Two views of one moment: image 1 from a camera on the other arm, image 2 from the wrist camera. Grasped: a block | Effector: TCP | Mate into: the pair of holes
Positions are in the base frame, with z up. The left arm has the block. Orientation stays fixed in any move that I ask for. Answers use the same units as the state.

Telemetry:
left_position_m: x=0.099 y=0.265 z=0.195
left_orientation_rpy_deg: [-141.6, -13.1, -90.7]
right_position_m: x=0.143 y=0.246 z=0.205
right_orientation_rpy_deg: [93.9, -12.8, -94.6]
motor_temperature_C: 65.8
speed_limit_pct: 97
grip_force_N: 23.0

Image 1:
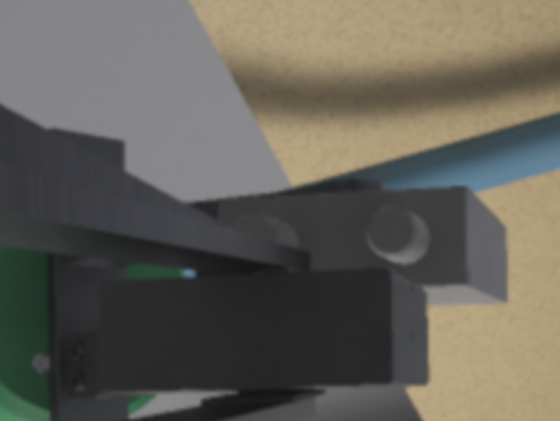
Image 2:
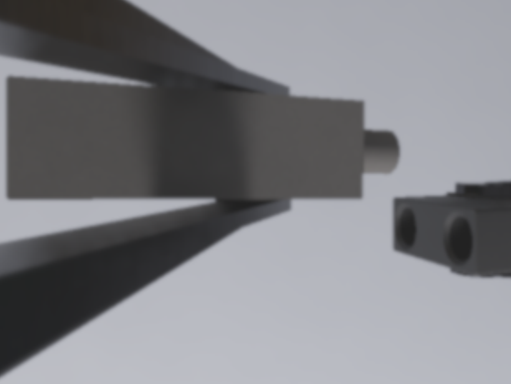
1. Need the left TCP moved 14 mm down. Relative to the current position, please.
x=0.000 y=0.000 z=-0.014
